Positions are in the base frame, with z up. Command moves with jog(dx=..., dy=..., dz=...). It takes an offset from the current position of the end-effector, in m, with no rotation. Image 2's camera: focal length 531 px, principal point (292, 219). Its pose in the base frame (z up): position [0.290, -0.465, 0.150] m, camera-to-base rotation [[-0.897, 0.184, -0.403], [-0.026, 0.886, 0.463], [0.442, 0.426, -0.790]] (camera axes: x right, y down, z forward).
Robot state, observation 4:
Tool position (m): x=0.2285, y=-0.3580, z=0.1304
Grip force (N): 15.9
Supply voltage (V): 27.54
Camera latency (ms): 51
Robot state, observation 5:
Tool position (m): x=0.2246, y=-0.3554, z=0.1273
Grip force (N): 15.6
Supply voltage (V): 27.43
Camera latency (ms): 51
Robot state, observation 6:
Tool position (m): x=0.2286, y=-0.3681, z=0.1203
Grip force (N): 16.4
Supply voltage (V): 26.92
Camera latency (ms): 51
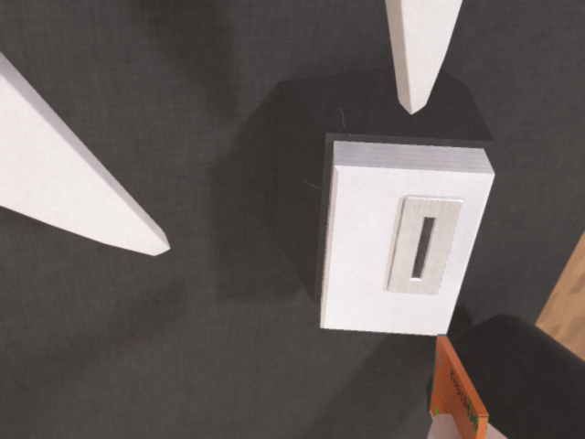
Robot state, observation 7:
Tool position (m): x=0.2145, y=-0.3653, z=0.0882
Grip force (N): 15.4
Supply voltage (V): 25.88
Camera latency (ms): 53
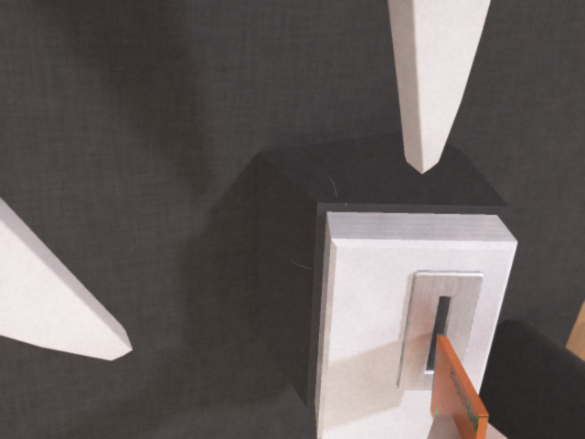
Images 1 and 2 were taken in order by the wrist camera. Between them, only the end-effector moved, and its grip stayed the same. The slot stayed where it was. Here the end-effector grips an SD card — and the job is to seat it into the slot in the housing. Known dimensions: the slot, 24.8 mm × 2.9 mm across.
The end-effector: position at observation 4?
x=0.2285, y=-0.3580, z=0.1304
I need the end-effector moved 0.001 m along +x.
jog(dx=0.0010, dy=0.0000, dz=0.0000)
